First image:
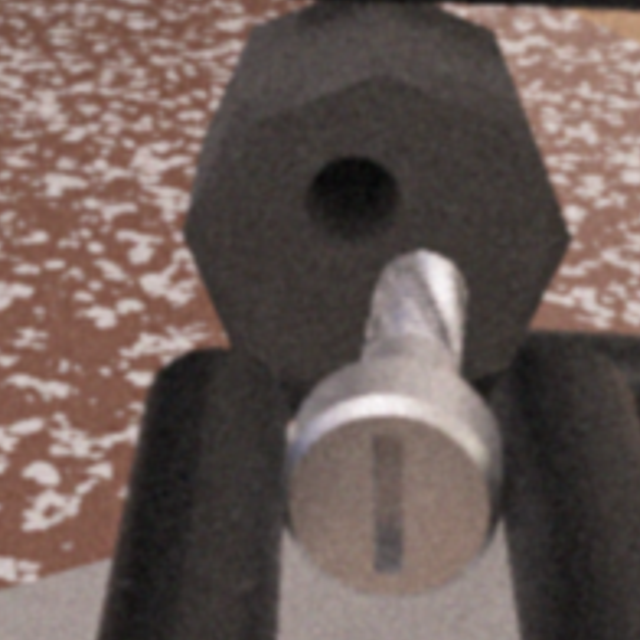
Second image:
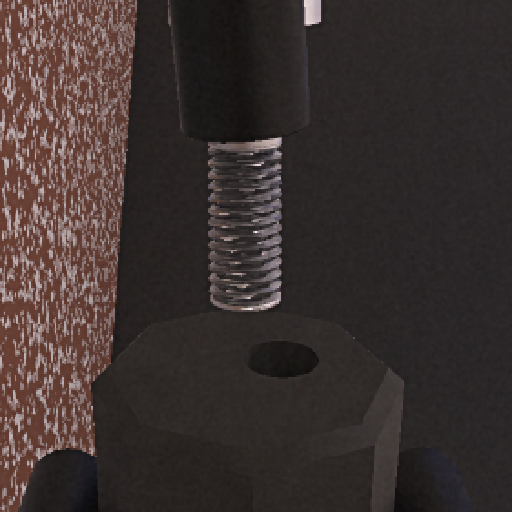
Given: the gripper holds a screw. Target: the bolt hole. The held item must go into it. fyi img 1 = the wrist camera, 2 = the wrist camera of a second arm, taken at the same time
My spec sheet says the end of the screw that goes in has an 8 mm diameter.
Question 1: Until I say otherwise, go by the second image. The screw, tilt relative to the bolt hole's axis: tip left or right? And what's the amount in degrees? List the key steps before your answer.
Tip at (245, 300)
10 mm back along its center line: (244, 212)
If it were straight, that would be at (245, 215)
The difference has a component of 1.2 px left
At about 9.46 px/mm, that's 1.2 / 9.46 = 0.1 mm
Its tail end leans asin(0.1 / 10) = 1° that way, so its tip points right
So: Right, 1 degree
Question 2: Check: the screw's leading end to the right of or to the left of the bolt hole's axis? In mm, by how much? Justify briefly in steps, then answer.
Tip at (245, 300), bolt hole at (281, 358)
Gap along the axis ≈ 10.6 mm
Pushed straight in, it lands at (244, 384)
Its miss has a component of 36.1 px left
Scale that way ≈ 8.62 px/mm
Offset = 36.1 / 8.62 = 4.2 mm
So: Left, 4.2 mm
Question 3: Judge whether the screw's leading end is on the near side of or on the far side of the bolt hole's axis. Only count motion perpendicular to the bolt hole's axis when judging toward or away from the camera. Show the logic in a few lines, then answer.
The second image: tip at (245, 300), bolt hole at (281, 358)
The first image: tip at (421, 292), bolt hole at (353, 201)
Let g be the gap along the axis, d the offset away from the second image's camera, and s the offset to the right in the second image
s ≈ -4.2 mm
In the second image it looks 6.2 mm out along the axis: 0.87 g + 0.49 d + 0.01 s = 6.2
In the first image it looks 5.6 mm across the axis (right is positive): -0.99 d + 0.11 s = 5.6
Solving: g = 10.6 mm, d = -6.1 mm
So: Near side
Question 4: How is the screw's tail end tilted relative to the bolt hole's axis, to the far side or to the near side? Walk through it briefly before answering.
Tip at (245, 300)
10 mm back along its center line: (244, 212)
If it were straight, that would be at (245, 215)
The difference has a component of 3.8 px to the far side
At about 3.44 px/mm, that's 3.8 / 3.44 = 1.1 mm
Its tail end leans asin(1.1 / 10) = 6° that way, so its tip points to the near side
So: Far side
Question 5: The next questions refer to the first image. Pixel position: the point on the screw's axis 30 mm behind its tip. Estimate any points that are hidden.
(395, 457)
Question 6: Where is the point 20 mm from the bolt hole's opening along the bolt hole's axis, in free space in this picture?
(356, 284)
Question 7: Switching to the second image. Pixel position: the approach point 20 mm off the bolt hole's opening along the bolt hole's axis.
(284, 200)
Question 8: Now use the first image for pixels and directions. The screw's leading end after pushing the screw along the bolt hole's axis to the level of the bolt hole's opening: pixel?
(415, 248)
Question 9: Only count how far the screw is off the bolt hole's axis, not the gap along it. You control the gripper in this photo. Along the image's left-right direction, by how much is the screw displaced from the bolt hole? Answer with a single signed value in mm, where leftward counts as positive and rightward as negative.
-5.4 mm
